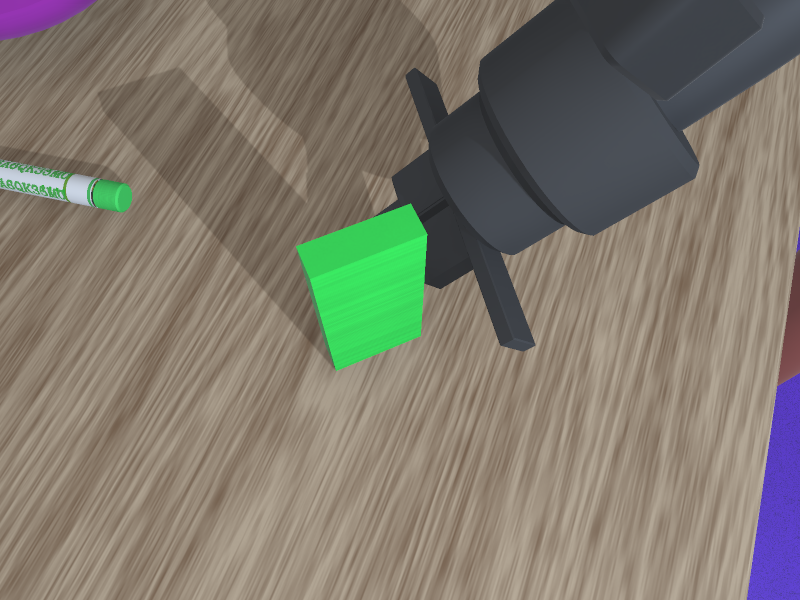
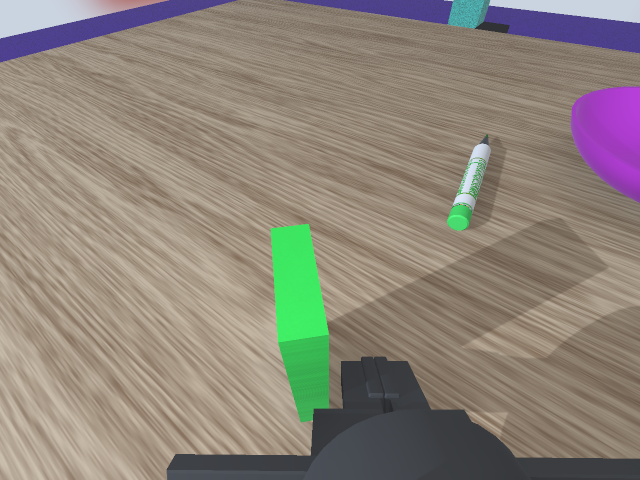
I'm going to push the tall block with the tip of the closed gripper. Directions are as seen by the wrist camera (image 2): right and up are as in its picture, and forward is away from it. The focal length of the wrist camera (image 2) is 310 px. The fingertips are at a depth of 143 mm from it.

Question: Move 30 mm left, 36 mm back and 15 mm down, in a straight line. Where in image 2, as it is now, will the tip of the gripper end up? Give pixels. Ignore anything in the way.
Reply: [303, 454]

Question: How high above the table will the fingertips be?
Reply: 25 mm

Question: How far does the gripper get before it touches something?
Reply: About 10 mm

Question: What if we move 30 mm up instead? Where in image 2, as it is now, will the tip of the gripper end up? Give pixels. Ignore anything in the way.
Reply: [373, 304]

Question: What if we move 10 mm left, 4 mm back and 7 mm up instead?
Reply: [351, 355]

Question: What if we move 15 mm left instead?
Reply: [341, 368]
